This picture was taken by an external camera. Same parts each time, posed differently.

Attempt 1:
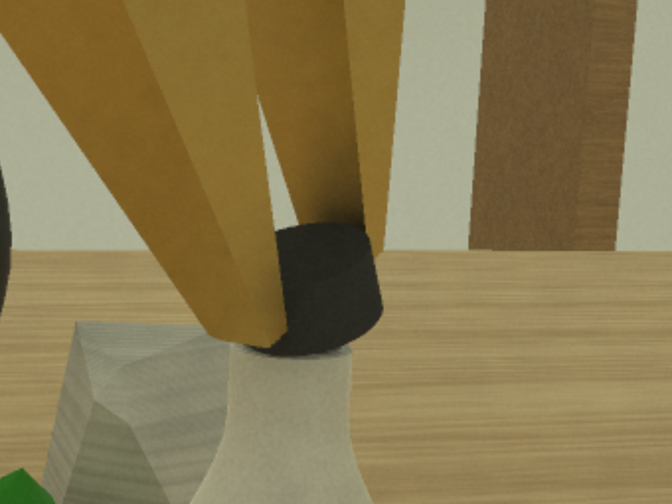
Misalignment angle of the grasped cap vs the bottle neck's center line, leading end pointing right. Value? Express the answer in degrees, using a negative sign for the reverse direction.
+14
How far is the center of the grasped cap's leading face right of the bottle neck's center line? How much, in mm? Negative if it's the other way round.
+3.1
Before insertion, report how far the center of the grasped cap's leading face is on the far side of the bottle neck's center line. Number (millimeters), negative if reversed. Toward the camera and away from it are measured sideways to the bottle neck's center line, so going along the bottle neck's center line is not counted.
-1.9
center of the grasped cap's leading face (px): (312, 321)
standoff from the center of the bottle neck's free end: 4.3 mm

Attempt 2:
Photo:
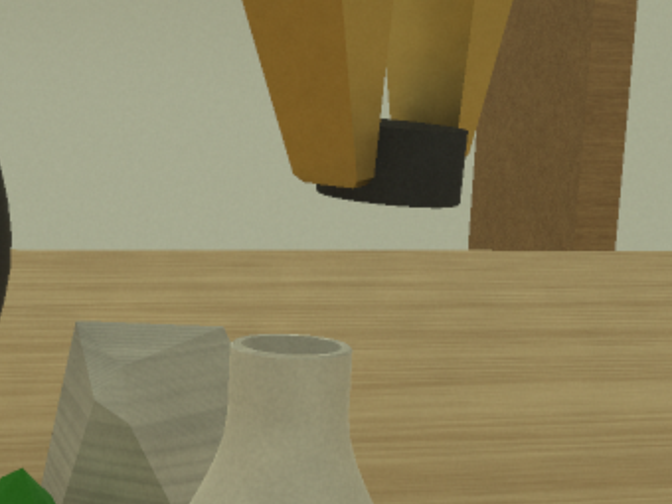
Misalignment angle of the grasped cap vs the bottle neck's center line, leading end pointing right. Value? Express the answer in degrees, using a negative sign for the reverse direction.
-3
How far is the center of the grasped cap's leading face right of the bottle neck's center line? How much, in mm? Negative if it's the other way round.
+13.8
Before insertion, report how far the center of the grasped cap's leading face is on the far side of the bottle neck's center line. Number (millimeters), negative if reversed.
+3.3
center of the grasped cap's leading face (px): (387, 197)
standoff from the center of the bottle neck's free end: 23.4 mm

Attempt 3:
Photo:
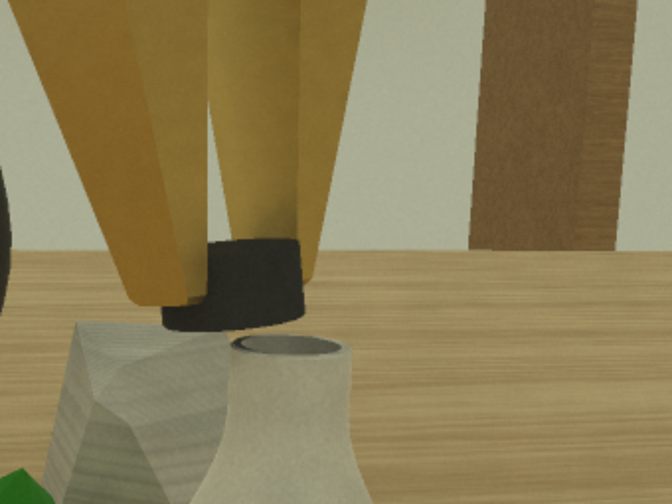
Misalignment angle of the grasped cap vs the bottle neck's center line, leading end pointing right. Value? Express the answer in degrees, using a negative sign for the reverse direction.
+8
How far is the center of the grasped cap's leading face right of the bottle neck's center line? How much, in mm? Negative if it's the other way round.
-9.1
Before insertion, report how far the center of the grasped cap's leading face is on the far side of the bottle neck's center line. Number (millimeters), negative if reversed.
+1.0
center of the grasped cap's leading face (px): (234, 320)
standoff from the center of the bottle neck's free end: 3.3 mm

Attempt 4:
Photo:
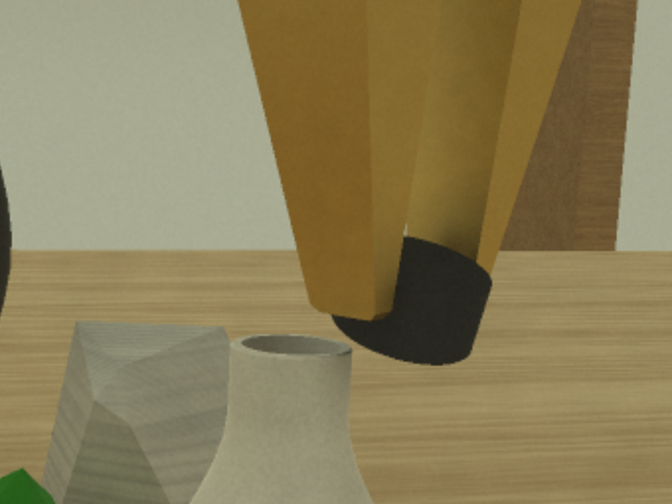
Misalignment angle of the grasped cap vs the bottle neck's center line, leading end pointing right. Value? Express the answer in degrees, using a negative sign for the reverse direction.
-11
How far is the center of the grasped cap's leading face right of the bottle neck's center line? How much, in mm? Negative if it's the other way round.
+17.0
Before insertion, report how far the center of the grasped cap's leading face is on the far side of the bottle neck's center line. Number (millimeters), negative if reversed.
-2.1
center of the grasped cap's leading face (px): (401, 331)
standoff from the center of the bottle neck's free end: 3.4 mm

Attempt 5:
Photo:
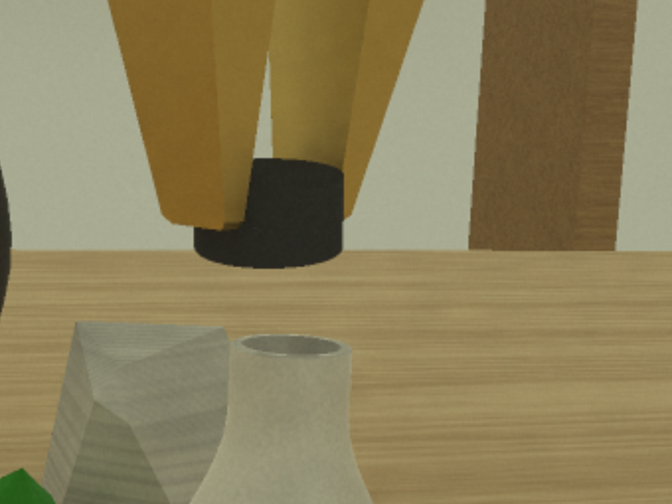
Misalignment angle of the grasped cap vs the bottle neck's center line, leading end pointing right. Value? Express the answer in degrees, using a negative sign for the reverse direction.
+2
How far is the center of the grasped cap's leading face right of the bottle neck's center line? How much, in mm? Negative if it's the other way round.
-4.2
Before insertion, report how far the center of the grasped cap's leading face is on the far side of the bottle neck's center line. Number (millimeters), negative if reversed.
-6.1
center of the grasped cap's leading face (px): (268, 248)
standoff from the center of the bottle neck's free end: 15.8 mm

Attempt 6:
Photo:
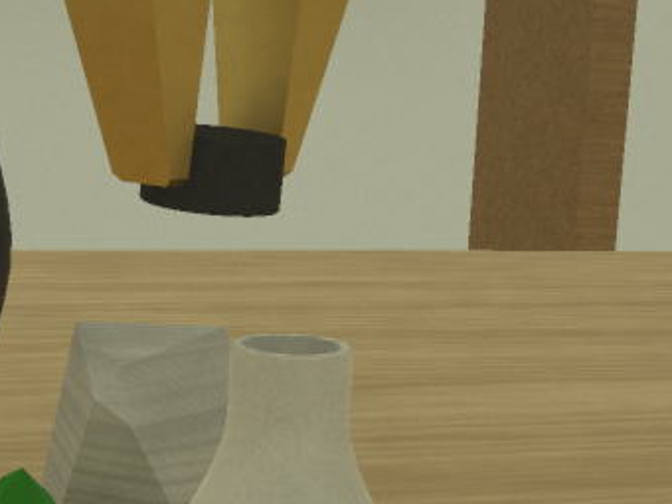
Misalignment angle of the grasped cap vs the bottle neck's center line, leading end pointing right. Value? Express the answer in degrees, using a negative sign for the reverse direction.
-3
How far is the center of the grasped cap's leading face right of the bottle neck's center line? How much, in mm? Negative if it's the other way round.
-13.9
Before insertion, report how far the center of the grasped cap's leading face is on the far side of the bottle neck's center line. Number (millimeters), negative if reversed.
+10.6
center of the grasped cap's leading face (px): (209, 204)
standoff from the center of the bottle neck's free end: 20.3 mm

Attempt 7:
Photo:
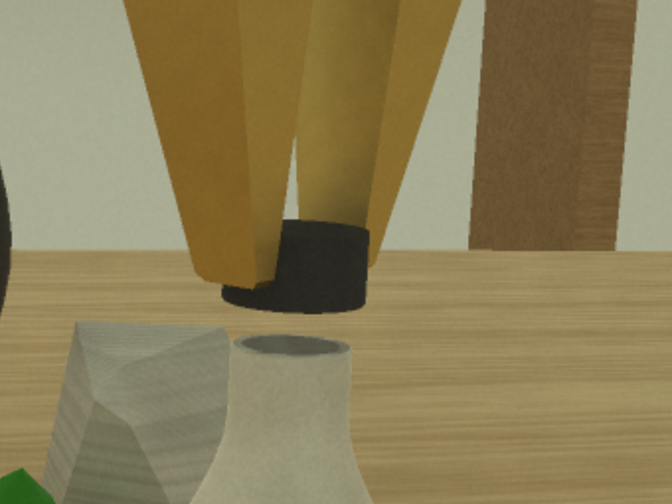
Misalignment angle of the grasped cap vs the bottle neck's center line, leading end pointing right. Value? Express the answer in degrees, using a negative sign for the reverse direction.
0
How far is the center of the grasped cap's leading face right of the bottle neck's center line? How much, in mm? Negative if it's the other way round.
0.0
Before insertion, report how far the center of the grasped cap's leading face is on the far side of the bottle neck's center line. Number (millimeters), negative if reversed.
0.0
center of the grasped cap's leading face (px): (293, 301)
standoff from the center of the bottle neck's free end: 6.9 mm

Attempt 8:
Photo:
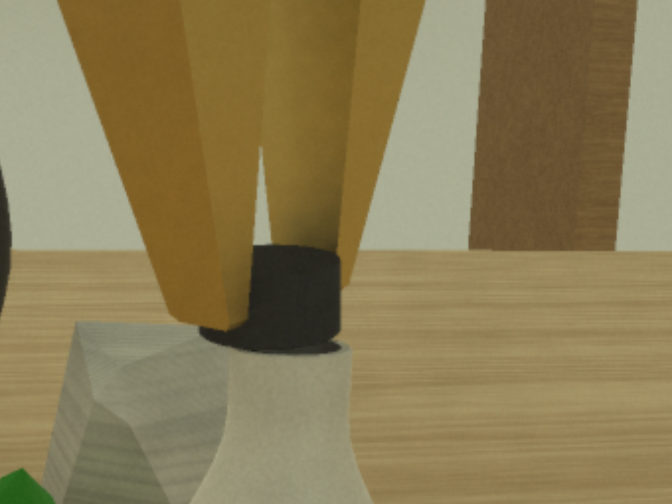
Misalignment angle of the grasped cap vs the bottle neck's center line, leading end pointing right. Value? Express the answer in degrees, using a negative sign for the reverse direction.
+3
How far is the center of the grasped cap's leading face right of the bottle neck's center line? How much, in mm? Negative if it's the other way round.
-3.5
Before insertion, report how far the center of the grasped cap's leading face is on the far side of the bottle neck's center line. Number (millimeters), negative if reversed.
+2.7
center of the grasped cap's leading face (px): (269, 330)
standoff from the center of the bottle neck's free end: 1.5 mm
